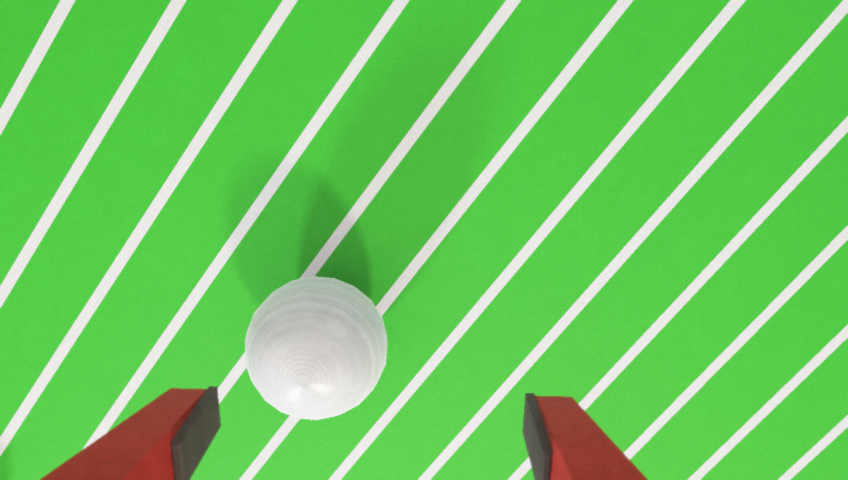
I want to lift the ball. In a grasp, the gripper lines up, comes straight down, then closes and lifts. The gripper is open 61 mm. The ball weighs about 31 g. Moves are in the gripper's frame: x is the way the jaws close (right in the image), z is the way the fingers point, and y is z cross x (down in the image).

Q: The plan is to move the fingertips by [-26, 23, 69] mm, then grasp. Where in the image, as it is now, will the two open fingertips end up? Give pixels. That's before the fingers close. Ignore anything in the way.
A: [217, 352] and [406, 356]

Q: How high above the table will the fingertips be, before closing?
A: 28 mm

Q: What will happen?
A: It's held firmly, and lifts cleanly.
